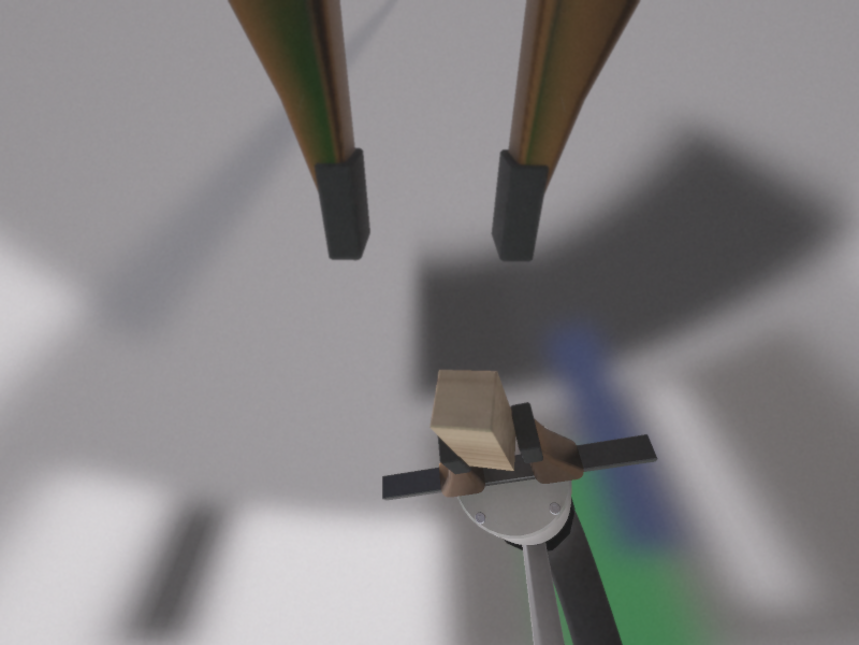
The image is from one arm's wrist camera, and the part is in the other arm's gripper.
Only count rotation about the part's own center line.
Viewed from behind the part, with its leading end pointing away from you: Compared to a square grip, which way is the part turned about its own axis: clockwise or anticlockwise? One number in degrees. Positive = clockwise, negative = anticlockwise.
-15

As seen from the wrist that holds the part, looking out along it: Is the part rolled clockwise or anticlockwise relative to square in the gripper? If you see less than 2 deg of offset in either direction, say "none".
Anticlockwise

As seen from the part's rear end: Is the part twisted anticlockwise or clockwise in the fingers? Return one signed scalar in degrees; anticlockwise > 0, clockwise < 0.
15

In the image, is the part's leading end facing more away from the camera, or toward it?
Toward
